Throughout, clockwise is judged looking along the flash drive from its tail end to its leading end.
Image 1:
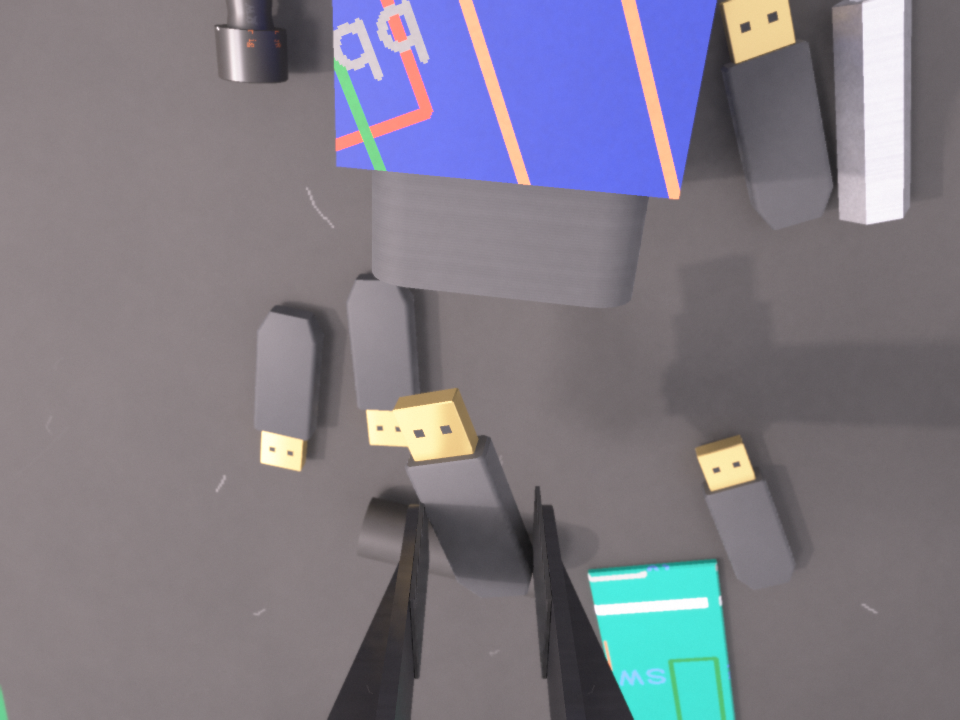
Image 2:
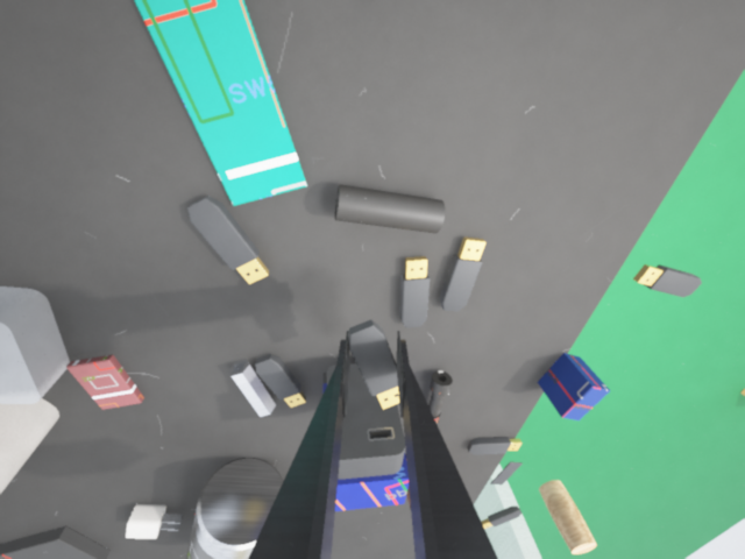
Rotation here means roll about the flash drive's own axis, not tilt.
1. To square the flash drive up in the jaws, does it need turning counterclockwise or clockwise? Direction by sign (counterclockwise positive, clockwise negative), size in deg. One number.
-11.8
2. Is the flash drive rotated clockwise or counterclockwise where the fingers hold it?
counterclockwise
